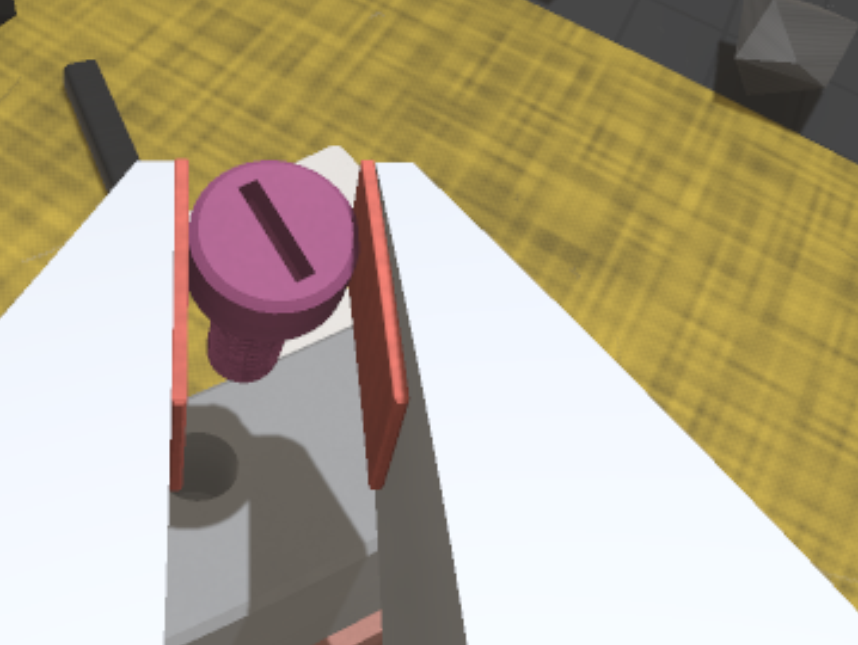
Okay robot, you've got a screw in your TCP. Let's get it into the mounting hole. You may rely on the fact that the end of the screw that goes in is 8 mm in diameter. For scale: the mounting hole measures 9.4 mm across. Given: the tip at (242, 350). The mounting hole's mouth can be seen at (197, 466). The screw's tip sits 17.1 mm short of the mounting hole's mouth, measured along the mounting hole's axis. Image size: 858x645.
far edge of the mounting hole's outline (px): (201, 432)
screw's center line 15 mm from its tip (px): (259, 289)
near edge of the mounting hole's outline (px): (194, 500)
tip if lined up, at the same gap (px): (204, 381)
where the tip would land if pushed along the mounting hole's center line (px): (232, 437)
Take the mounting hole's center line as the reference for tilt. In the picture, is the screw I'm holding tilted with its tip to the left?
Yes
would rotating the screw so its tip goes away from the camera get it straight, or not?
no
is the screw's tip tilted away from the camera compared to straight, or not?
yes
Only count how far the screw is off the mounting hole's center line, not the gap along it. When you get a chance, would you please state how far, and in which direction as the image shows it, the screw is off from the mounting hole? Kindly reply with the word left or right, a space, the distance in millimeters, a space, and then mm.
right 3.7 mm
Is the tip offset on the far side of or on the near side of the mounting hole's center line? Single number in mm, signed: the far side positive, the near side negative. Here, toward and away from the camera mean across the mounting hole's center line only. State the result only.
+4.4
